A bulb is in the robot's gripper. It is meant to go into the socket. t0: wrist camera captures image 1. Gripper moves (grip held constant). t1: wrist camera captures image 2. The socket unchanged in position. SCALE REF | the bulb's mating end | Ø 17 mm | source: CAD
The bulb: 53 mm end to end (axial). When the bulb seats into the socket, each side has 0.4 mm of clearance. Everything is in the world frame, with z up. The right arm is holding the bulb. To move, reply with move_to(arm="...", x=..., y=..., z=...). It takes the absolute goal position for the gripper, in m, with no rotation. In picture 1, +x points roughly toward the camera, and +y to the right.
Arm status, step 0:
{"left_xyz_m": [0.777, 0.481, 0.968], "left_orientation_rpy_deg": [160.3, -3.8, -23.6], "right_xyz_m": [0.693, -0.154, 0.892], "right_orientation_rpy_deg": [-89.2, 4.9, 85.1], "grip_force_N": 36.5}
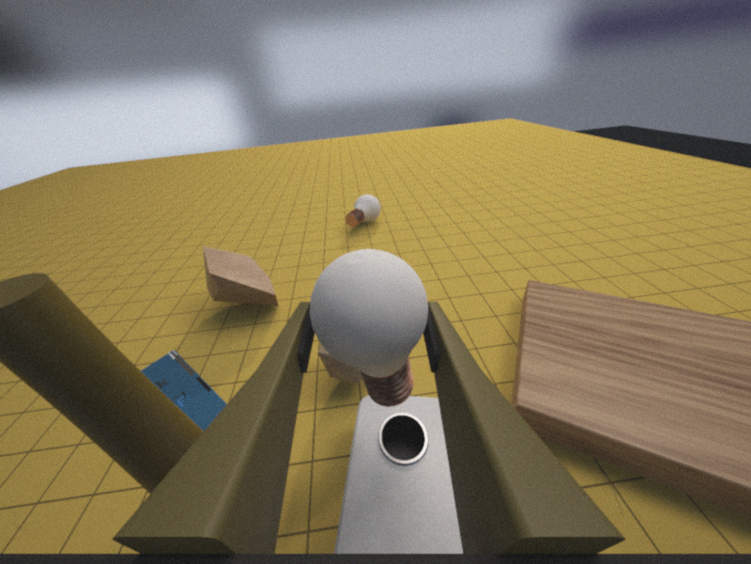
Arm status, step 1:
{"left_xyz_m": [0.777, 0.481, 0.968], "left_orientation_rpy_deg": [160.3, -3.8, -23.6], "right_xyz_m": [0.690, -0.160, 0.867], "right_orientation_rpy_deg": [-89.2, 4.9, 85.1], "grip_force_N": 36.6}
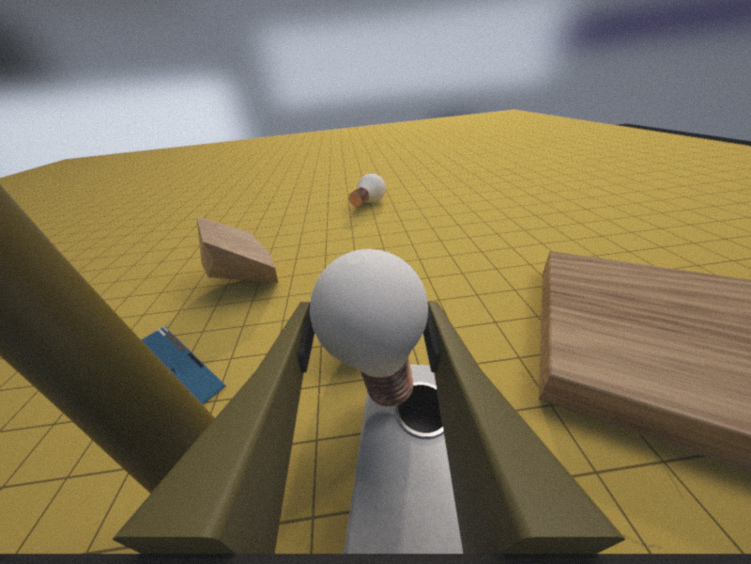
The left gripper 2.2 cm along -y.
move_to(arm="left", x=0.777, y=0.459, z=0.968)
